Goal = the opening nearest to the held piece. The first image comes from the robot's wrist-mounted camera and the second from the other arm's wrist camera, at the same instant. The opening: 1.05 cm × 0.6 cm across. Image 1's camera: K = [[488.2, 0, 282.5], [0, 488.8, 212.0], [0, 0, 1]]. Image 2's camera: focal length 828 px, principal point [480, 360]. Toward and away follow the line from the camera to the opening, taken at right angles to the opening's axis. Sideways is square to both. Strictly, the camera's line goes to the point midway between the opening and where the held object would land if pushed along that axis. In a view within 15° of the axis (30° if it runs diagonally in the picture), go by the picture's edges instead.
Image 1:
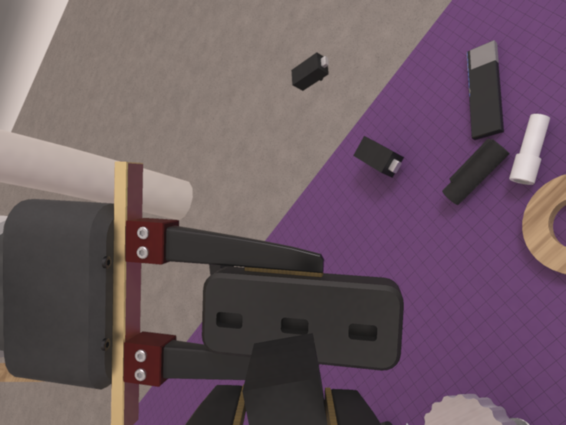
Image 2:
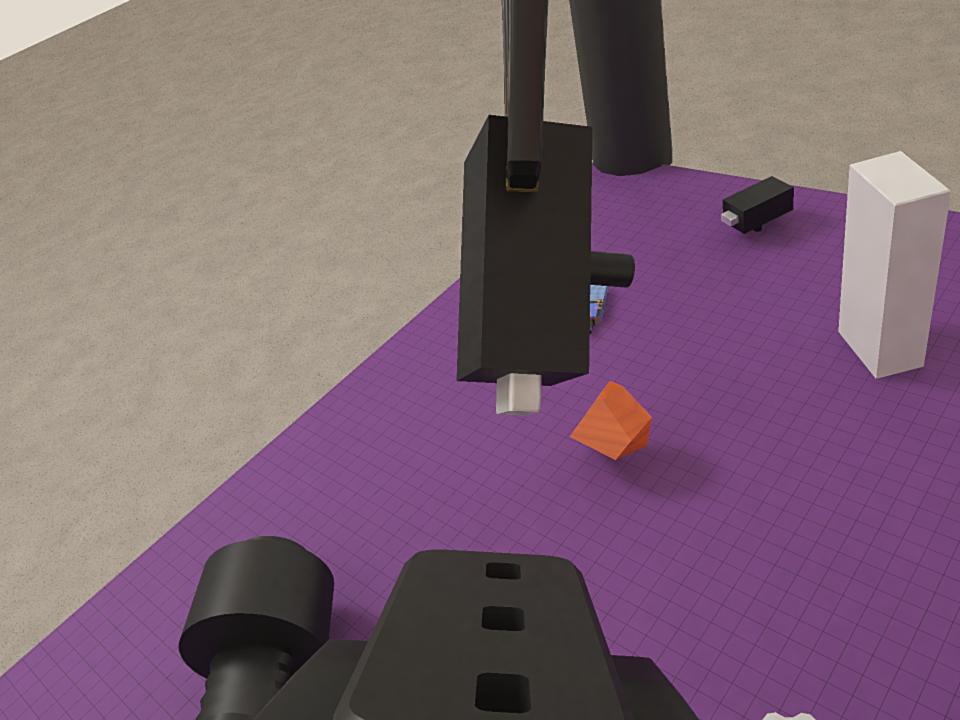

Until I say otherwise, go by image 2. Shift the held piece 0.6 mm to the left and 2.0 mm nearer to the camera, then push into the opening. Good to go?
No. Swing the held piece's rear end 8° nearer to the camera, pivoting on its tip. Roll it 13° clockwise, as seen from its rear end. Then make that move, and guide it straight in.
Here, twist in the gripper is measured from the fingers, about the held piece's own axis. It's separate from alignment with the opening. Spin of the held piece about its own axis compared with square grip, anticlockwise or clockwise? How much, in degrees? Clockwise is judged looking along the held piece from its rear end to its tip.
anticlockwise, 12°
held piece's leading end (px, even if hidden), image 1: [288, 356]
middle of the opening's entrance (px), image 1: [294, 326]
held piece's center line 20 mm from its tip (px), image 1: [287, 380]
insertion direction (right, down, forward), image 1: [0.16, -0.07, 0.98]
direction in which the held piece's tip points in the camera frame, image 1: [0.02, -0.05, 1.00]
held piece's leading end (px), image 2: [517, 413]
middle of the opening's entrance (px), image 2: [503, 618]
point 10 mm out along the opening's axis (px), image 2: [506, 547]
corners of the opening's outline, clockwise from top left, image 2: [482, 605], [523, 607], [525, 631], [480, 629]
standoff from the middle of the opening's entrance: 29.0 mm
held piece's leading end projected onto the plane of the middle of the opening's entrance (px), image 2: [507, 613]
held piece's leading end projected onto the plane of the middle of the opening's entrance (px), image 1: [299, 328]
